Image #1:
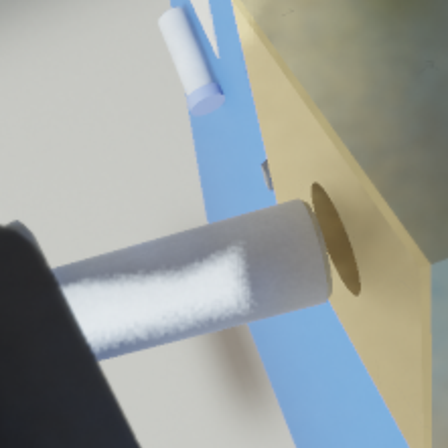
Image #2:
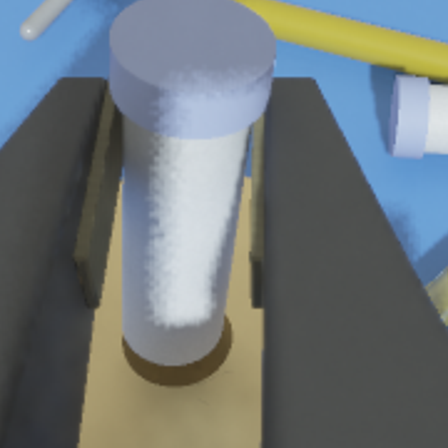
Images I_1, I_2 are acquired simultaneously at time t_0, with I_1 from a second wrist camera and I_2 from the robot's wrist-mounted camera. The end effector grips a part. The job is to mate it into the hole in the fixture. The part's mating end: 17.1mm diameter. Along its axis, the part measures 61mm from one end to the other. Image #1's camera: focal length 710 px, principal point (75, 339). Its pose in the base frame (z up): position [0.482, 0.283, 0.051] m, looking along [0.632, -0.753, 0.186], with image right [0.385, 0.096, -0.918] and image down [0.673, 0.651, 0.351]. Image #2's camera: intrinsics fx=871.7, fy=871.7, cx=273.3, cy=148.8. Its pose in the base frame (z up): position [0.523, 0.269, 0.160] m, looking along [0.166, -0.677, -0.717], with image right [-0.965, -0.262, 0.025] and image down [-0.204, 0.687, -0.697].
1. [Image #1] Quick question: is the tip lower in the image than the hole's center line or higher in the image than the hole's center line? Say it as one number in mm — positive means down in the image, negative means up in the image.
0

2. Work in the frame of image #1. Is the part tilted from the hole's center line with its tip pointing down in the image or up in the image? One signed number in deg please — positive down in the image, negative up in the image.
+6
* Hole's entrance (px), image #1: (334, 239)
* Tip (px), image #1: (317, 249)
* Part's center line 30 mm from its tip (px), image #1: (132, 299)
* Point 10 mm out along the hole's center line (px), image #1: (272, 263)
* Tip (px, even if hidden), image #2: (172, 325)
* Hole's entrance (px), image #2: (177, 337)
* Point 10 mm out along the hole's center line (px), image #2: (174, 304)
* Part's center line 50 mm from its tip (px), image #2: (189, 105)
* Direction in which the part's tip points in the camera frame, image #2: [-0.12, 0.72, 0.69]
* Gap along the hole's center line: 3 mm
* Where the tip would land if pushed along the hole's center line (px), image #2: (173, 334)
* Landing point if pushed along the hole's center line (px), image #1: (335, 242)

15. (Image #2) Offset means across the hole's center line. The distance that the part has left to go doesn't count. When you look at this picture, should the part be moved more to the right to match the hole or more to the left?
right

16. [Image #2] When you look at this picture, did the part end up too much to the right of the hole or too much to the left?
left

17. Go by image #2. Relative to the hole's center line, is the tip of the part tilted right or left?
Left

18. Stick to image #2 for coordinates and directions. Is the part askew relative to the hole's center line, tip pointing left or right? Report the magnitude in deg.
Left, 6 degrees
